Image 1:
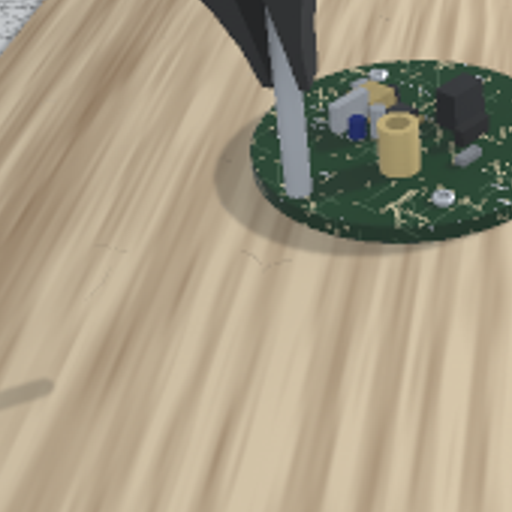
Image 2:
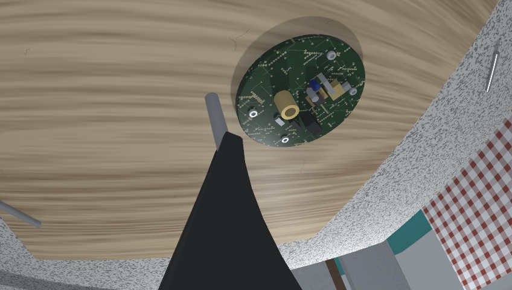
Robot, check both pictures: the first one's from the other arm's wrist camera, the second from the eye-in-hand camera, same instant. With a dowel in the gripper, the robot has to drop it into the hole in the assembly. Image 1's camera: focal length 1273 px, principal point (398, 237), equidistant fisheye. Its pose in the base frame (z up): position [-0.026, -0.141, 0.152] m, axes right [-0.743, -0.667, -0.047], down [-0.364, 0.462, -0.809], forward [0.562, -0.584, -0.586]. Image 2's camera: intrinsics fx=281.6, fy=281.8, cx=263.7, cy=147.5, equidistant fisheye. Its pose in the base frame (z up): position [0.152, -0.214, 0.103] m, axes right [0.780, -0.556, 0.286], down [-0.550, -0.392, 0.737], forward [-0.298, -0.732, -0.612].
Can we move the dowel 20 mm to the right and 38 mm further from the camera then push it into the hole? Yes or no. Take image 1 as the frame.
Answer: Yes. It's already straight, so go ahead.
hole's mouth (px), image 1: (397, 123)
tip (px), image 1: (298, 190)
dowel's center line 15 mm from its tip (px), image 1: (291, 118)
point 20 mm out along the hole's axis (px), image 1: (392, 38)
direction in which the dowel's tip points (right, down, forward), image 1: [0.05, 0.81, 0.58]
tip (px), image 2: (211, 97)
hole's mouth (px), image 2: (290, 112)
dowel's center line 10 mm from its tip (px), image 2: (216, 116)
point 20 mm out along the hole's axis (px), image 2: (306, 144)
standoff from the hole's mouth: 10 mm
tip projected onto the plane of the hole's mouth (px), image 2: (207, 81)
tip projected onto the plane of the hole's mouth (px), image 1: (303, 236)
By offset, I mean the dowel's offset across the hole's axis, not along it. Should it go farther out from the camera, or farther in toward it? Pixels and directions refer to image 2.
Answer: Farther out from the camera, 34 mm.
